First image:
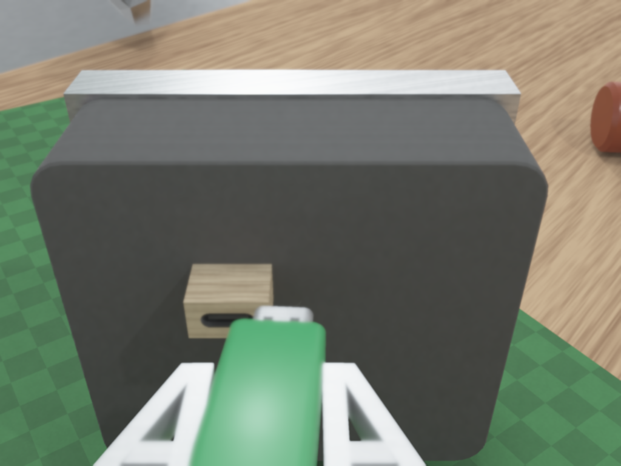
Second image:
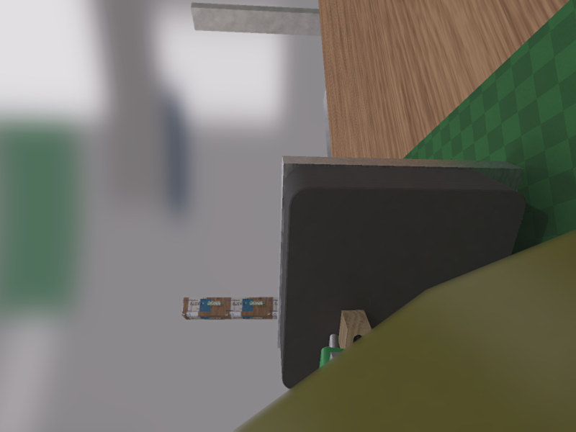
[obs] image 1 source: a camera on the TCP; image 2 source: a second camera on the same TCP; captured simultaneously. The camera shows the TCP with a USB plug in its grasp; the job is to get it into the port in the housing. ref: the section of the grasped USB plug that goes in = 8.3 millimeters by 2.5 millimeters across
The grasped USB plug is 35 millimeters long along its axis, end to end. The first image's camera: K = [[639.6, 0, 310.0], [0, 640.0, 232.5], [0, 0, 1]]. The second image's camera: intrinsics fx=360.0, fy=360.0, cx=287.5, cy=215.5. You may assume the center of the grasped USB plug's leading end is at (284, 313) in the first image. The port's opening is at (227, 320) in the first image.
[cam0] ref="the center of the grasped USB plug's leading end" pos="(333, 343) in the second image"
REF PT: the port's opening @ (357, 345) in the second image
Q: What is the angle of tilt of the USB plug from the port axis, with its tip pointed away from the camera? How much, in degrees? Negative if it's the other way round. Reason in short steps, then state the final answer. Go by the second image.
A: If it were straight, the USB plug would be seen about 43° from end-on
It's seen about 45° from end-on
Its tail end leans 45 - 43 = 2° away from the camera, so its tip points towards the camera
So: -2

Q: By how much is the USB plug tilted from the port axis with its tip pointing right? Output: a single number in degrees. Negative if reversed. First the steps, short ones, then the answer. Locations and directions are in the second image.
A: Tip at (333, 343)
10 mm back along its center line: (333, 371)
If it were straight, that would be at (339, 370)
The difference has a component of 6.5 px left
At about 3.68 px/mm, that's 6.5 / 3.68 = 1.8 mm
Its tail end leans asin(1.8 / 10) = 10° that way, so its tip points right
So: +10

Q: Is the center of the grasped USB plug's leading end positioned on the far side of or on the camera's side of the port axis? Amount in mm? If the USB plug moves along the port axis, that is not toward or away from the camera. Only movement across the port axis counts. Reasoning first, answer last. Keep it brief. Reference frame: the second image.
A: The second image: tip at (333, 343), port at (357, 345)
The first image: tip at (284, 313), port at (227, 320)
Let g be the gap along the axis, d the offset away from the second image's camera, and s the offset to the right in the second image
s ≈ -7.1 mm
In the second image it looks -2.3 mm out along the axis: 0.7 g + 0.72 d + 0.03 s = -2.3
In the first image it looks 7.7 mm across the axis (right is positive): -0.88 d + 0.48 s = 7.7
Solving: g = 10.0 mm, d = -12.6 mm
So: camera's side, 12.6 mm

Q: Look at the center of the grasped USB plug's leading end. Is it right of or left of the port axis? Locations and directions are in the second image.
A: left

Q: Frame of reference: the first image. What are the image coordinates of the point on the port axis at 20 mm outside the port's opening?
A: (212, 419)

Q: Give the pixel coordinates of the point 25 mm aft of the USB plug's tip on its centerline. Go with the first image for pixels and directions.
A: (259, 441)

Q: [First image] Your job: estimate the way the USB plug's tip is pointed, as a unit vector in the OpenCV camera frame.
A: [0.07, -0.43, 0.90]

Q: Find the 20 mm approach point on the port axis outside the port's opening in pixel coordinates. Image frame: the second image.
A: (373, 395)

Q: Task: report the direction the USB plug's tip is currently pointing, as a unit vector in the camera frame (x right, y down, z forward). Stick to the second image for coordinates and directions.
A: [0.11, -0.44, 0.89]

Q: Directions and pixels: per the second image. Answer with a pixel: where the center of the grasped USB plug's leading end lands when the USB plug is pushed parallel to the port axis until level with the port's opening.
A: (328, 321)

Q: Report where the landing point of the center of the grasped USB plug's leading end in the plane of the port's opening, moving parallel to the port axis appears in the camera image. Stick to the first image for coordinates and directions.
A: (286, 269)

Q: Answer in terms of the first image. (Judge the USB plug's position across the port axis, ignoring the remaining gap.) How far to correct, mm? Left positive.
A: 8.4 mm

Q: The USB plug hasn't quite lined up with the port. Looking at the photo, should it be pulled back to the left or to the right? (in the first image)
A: It should be pulled back to the left.

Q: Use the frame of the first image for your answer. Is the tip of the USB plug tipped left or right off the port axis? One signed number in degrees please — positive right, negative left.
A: +5

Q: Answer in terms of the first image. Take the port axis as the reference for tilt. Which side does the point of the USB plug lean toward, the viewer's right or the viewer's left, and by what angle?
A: The viewer's right, 5°
